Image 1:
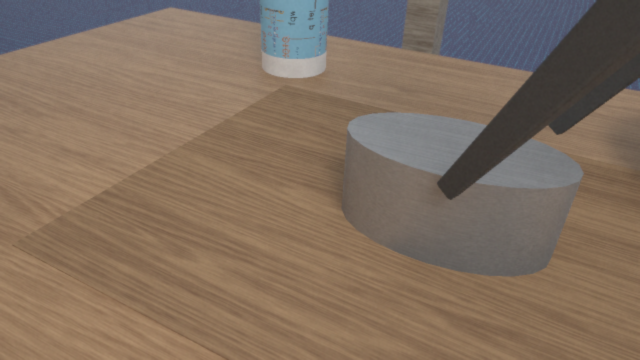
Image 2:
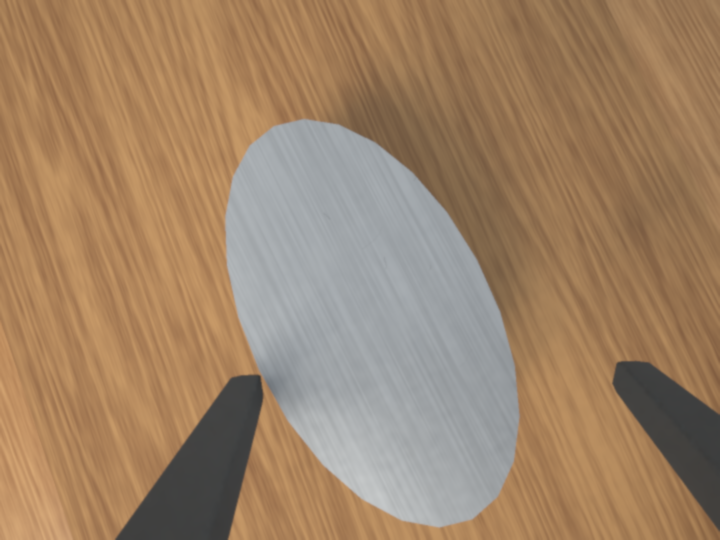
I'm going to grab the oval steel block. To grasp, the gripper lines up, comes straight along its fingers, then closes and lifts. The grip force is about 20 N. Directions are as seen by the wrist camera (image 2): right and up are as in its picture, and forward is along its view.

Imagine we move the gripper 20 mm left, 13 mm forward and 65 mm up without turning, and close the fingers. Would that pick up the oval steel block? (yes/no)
no

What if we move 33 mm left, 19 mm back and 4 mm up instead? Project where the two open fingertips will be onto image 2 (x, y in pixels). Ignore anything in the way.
(60, 386) and (486, 370)
